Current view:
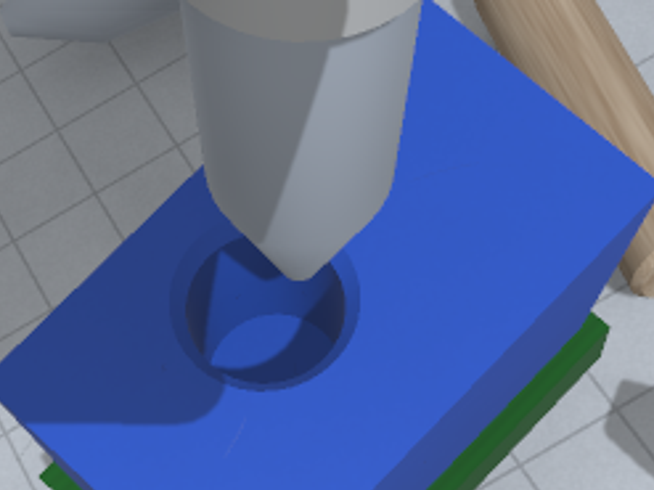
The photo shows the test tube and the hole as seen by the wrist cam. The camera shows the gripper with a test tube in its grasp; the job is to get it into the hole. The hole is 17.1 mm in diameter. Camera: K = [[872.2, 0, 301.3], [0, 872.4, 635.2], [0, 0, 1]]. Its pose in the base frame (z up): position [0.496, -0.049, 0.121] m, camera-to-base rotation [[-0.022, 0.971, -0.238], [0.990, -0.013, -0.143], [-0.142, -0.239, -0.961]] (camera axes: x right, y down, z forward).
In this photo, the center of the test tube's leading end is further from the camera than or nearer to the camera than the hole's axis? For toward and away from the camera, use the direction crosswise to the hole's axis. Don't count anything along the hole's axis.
further
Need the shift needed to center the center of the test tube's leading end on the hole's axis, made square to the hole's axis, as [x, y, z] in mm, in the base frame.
[1.9, -3.7, 0.2]
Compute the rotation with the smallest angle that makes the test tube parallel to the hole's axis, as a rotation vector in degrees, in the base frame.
[2, 2, 0]
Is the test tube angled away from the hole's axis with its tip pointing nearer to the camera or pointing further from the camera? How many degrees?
nearer, 2 deg
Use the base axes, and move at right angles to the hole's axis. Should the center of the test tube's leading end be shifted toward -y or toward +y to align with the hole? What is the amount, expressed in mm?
-y, 3.7 mm
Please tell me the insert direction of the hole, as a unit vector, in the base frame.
[-0.10, -0.11, -0.99]
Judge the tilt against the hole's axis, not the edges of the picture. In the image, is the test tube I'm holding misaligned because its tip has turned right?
No
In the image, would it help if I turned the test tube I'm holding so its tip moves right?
Yes
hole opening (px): (264, 299)
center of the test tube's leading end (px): (298, 262)
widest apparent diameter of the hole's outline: 163 px
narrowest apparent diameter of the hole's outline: 152 px
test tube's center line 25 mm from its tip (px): (300, 59)
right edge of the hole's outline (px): (345, 291)
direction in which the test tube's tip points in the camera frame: [-0.01, 0.17, 0.99]
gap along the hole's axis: 3.8 mm
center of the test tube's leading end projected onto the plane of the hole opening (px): (300, 283)
